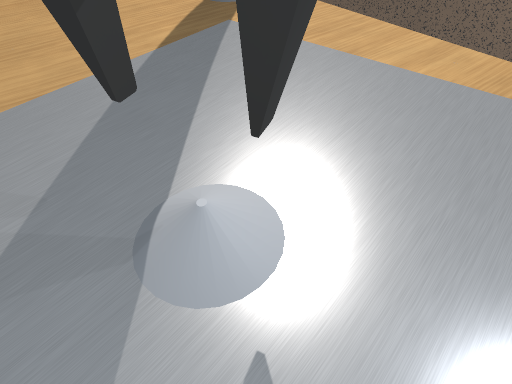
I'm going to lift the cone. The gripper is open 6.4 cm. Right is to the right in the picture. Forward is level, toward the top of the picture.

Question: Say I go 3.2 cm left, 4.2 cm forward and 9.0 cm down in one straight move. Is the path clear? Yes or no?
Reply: No
